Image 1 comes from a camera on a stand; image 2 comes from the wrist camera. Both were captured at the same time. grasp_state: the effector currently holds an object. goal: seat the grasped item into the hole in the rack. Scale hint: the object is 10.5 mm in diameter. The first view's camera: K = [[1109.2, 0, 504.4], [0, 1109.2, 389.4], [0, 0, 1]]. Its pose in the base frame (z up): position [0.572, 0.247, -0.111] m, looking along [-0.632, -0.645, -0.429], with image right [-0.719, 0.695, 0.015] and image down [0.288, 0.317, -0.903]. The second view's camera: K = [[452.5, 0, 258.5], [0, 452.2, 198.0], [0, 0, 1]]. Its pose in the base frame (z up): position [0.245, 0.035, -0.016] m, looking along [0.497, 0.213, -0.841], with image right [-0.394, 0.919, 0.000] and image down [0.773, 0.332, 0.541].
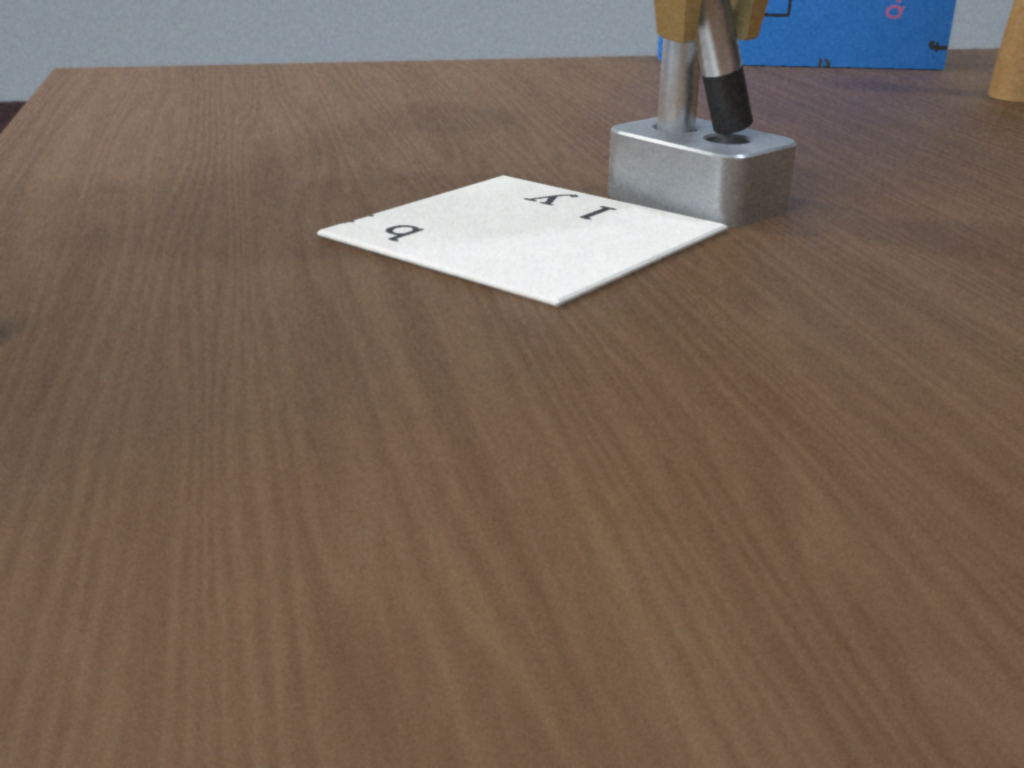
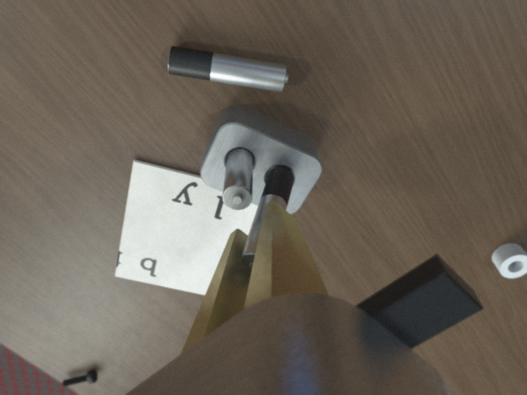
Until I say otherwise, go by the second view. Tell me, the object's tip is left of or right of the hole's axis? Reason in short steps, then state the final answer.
Tip at (281, 176), hole at (279, 178)
Gap along the axis ≈ 2.8 mm
Pushed straight in, it lands at (281, 173)
Its miss has a component of 2.1 px right
Scale that way ≈ 2.47 px/mm
Offset = 2.1 / 2.47 = 0.9 mm
Answer: Right
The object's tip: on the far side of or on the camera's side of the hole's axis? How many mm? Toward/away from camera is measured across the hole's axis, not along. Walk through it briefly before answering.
The second view: tip at (281, 176), hole at (279, 178)
The first view: tip at (733, 126), hole at (728, 138)
Let g be the gap along the axis, d the offset away from the second view's camera, and s the offset to the right in the second view
s ≈ 0.8 mm
In the second view it looks -0.6 mm out along the axis: 0.5 g + 0.86 d = -0.6
In the first view it looks 3.2 mm out along the axis: 0.98 g - 0.21 d - 0.02 s = 3.2
Solving: g = 2.8 mm, d = -2.3 mm
Answer: 2.3 mm to the camera's side
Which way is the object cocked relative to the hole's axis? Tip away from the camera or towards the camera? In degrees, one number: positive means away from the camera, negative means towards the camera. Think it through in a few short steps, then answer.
Tip at (281, 176)
10 mm back along its center line: (276, 193)
If it were straight, that would be at (282, 189)
The difference has a component of 4.3 px away from the camera
At about 2.22 px/mm, that's 4.3 / 2.22 = 1.9 mm
Its rear end leans asin(1.9 / 10) = 11° that way, so its tip points towards the camera
Answer: -11
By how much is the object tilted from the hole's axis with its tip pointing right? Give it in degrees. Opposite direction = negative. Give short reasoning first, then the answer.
Tip at (281, 176)
10 mm back along its center line: (276, 193)
If it were straight, that would be at (282, 189)
The difference has a component of 6.8 px left
At about 2.62 px/mm, that's 6.8 / 2.62 = 2.6 mm
Its rear end leans asin(2.6 / 10) = 15° that way, so its tip points right
Answer: 15
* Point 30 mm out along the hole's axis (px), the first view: (740, 19)
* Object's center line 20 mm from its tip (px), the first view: (718, 53)
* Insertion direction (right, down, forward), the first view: [-0.01, 0.90, 0.43]
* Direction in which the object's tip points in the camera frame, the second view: [0.24, -0.70, 0.68]
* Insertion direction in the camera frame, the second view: [0.00, -0.54, 0.84]
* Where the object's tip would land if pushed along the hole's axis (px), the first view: (732, 137)
